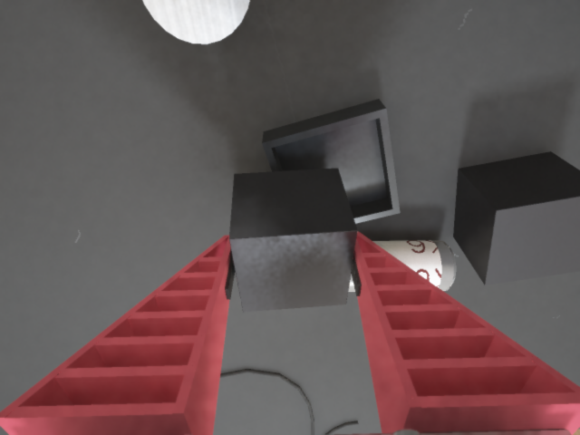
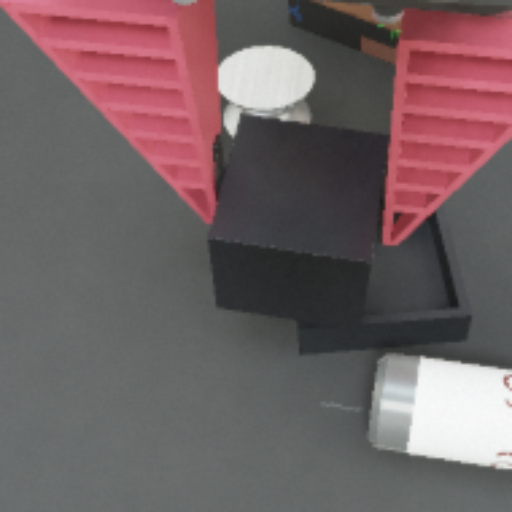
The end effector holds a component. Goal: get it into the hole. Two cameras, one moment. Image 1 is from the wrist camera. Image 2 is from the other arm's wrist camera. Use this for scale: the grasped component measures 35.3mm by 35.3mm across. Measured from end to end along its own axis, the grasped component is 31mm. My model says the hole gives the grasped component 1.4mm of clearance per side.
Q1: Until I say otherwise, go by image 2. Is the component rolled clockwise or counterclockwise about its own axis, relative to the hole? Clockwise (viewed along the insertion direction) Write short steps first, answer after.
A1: Across its leading end, its midline runs from (231, 248) to (368, 269)
Matched to the hole, that would run from (229, 263) to (368, 254)
So it's rolled about 15° clockwise
Answer: clockwise

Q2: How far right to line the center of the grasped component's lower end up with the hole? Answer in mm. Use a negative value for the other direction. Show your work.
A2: Leading end at (299, 258), hole at (373, 256)
Gap along the axis ≈ 5.9 mm
Pushed straight in, it lands at (300, 273)
Its miss has a component of 73.2 px left
Scale that way ≈ 3.85 px/mm
Offset = 73.2 / 3.85 = 19.0 mm
Answer: +19.0

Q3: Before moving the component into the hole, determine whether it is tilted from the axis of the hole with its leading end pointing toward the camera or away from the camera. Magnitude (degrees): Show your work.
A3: If it were straight, the component would be seen about 40° from end-on
It's seen about 32° from end-on
Its tail end leans 40 - 32 = 8° toward the camera, so its leading end points away from the camera
Answer: away, 8°

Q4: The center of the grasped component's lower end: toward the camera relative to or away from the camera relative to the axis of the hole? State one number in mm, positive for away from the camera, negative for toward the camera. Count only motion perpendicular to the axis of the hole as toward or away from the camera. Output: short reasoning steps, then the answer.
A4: Image 2: leading end at (299, 258), hole at (373, 256)
Image 1: leading end at (287, 210), hole at (335, 180)
Let g be the gap along the axis, d the offset away from image 2's camera, and s the offset to the right in image 2
s ≈ -19.0 mm
In image 2 it looks -2.1 mm out along the axis: 0.65 g + 0.76 d + 0.05 s = -2.1
In image 1 it looks 6.1 mm out along the axis: 0.49 g - 0.86 d + 0.13 s = 6.1
Solving: g = 5.9 mm, d = -6.6 mm
Answer: -6.6

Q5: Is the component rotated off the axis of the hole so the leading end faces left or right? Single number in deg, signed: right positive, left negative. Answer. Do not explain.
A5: -2

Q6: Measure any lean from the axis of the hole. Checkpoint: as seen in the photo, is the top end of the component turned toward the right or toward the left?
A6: right
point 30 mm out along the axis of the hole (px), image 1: (347, 227)
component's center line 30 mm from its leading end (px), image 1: (294, 273)
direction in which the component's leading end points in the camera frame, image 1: [-0.07, -0.67, 0.74]
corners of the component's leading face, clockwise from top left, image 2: (244, 192), (377, 212), (359, 330), (216, 308)
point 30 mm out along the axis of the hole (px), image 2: (380, 173)
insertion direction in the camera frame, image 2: [0.00, 0.61, 0.80]
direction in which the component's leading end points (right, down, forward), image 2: [-0.04, 0.49, 0.87]
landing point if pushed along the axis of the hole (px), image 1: (287, 201)

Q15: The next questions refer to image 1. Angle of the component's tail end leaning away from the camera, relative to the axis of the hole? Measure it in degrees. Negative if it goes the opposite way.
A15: +8
